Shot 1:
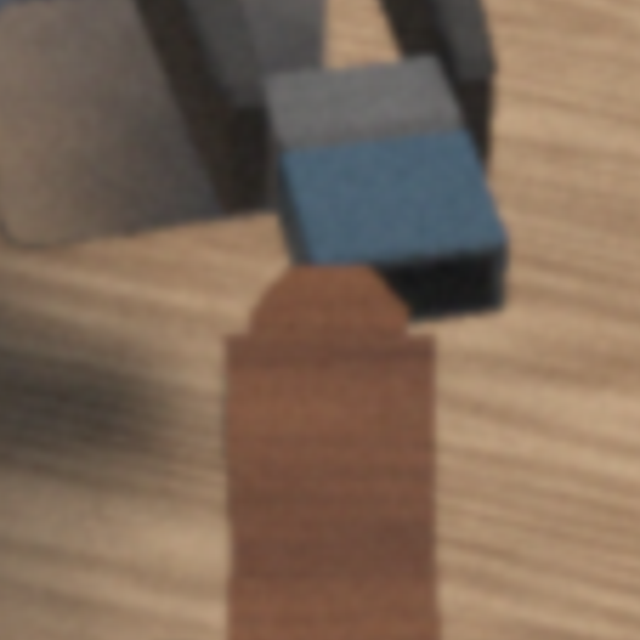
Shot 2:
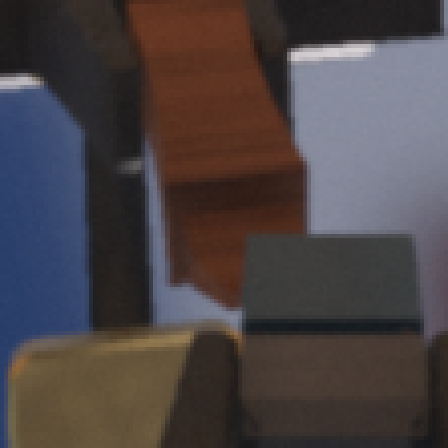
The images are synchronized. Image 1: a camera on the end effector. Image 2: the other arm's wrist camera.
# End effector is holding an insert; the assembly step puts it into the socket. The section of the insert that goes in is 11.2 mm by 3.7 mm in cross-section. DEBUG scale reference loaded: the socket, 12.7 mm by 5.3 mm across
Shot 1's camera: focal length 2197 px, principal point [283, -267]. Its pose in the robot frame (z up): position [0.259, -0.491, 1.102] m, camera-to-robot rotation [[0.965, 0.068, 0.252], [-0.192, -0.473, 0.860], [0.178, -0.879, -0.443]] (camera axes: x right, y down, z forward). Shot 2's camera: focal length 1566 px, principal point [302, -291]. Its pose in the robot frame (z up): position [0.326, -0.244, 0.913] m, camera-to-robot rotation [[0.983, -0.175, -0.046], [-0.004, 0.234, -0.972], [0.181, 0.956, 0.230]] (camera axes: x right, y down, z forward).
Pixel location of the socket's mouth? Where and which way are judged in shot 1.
[410, 291]

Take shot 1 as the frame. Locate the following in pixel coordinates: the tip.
[327, 275]

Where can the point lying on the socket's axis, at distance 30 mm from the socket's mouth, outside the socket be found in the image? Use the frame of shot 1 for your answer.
[523, 629]

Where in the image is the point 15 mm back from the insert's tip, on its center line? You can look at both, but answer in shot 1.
[329, 433]

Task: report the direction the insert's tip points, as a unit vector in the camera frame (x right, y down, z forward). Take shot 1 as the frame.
[0.01, -0.49, 0.87]

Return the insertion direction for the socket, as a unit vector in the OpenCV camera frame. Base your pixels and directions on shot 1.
[-0.19, -0.49, 0.85]

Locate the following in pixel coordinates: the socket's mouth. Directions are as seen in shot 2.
[329, 269]

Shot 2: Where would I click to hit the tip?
[259, 298]

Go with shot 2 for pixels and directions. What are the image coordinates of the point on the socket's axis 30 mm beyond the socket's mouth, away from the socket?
[325, 106]

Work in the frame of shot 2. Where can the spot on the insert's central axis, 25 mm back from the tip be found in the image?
[219, 158]

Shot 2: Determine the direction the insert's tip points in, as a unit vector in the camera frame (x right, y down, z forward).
[0.20, 0.24, -0.95]

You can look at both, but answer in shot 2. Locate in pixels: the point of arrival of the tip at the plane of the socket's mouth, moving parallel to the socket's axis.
[258, 302]

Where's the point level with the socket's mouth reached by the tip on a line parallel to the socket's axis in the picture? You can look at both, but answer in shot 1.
[325, 268]

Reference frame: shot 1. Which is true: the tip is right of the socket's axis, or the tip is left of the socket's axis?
Left

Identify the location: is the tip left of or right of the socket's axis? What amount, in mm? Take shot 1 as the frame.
5.5 mm left

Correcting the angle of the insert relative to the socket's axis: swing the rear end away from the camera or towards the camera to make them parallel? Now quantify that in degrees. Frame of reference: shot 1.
3.2 degrees away

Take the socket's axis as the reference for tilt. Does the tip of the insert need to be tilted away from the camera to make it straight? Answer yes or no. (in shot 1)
no

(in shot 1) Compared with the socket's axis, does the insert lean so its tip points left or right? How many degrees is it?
10.9 degrees right

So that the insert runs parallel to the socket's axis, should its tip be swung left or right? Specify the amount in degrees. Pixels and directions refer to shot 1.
10.9 degrees left

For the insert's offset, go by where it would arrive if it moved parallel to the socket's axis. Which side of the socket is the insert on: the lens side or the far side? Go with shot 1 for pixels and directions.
the lens side

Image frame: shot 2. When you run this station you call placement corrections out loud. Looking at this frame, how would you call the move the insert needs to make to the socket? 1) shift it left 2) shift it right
2

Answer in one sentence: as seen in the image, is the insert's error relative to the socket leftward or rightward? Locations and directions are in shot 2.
Its error is leftward.
